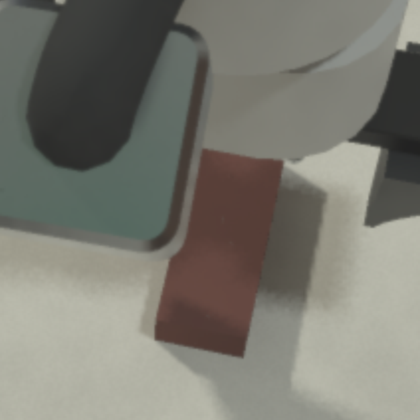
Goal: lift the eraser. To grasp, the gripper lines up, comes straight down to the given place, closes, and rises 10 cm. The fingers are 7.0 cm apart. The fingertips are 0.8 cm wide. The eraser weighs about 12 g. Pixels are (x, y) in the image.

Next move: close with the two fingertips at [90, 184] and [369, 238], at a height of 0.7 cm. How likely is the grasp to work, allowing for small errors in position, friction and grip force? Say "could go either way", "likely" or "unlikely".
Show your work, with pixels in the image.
Way in: clear.
The fingers overlap it by 0.5 cm from their tips.
Width at the pads: 2.1 cm
Once gripped, the pads press on it head-on.
Weight: about 12 g
Center of mass: [222, 239], 0.8 cm horizontally from the middle of where it's gripped
The pads can hold that.
Answer: likely
